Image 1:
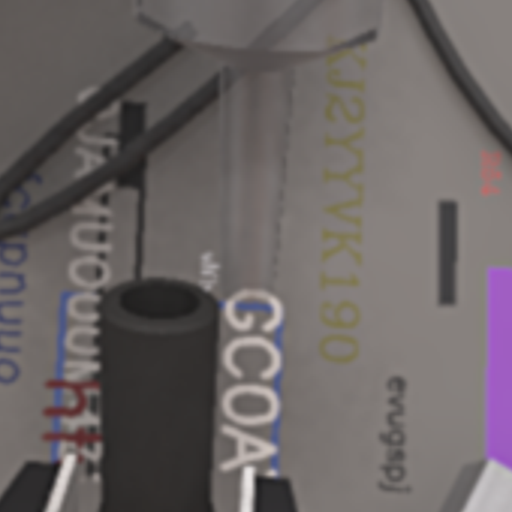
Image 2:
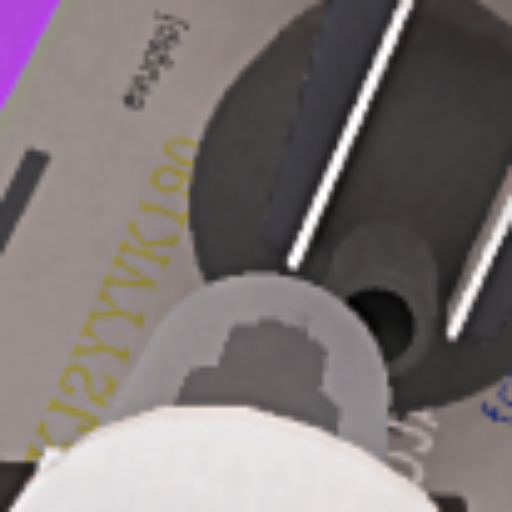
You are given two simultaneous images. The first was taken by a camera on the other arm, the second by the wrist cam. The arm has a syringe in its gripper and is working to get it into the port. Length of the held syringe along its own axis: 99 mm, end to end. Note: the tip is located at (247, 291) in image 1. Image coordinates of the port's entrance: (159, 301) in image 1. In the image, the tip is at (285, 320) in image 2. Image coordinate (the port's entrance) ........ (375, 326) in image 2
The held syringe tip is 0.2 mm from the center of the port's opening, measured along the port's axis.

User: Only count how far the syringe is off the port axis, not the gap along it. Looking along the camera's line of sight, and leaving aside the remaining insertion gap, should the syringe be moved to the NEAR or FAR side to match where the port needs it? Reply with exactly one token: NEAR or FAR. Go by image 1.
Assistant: NEAR

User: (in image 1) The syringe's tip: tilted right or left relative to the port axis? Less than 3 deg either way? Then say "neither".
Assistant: neither
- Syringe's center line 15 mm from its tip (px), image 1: (255, 116)
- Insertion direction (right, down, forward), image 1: [-0.09, 0.85, 0.53]
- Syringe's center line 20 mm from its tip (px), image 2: (266, 388)
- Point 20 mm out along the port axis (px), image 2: (365, 393)
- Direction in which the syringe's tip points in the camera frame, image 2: [-0.06, -0.31, 0.95]
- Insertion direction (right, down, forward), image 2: [-0.04, -0.31, 0.95]
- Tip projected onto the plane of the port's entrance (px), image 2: (286, 320)
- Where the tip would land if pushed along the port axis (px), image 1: (247, 293)

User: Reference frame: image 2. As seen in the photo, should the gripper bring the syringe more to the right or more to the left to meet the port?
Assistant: It should bring it more to the right.

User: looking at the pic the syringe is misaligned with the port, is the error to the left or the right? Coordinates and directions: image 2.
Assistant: to the left

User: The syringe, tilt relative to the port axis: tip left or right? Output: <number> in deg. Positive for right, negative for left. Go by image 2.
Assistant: -1
